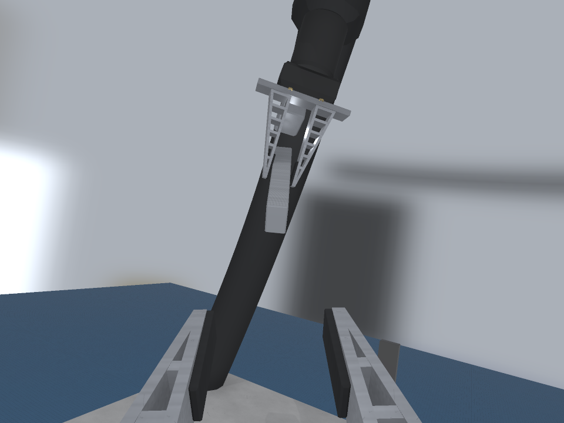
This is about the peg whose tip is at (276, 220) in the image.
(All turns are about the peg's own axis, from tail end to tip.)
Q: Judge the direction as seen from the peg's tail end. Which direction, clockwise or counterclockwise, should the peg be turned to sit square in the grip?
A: counterclockwise
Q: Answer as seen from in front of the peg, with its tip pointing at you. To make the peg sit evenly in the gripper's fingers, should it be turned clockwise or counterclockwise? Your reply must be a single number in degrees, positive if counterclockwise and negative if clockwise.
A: -14
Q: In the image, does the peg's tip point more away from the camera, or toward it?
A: toward
